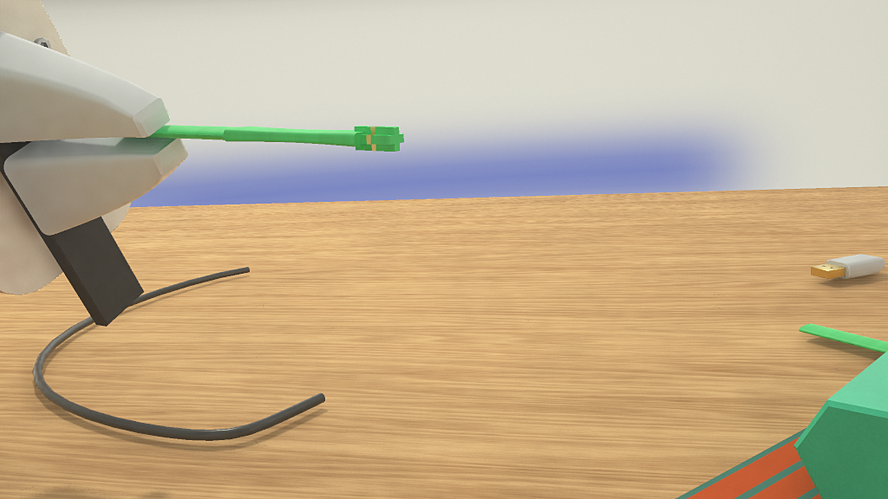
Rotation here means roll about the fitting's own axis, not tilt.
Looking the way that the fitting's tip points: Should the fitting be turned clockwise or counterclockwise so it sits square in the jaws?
clockwise

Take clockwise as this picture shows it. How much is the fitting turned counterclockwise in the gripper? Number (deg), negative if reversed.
-25
